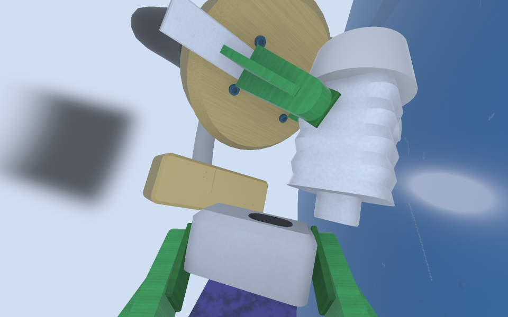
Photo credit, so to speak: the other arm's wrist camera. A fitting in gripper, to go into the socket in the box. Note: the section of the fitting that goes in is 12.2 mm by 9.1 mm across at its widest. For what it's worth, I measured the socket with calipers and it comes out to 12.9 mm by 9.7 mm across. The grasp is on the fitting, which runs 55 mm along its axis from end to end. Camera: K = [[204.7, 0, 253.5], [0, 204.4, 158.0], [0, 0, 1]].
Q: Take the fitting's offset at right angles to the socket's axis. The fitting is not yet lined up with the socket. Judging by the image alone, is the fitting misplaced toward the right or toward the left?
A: Toward the right
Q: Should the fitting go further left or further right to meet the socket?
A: left
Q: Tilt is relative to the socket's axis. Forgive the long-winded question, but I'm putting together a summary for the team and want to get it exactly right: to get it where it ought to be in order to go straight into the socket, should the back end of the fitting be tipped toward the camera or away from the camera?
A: Toward
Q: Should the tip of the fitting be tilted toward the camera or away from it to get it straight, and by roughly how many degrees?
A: Away from the camera, 7.1°
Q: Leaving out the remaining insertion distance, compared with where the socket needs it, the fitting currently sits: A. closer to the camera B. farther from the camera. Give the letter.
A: B
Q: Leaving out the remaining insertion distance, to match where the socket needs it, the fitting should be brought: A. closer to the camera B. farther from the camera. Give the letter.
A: A
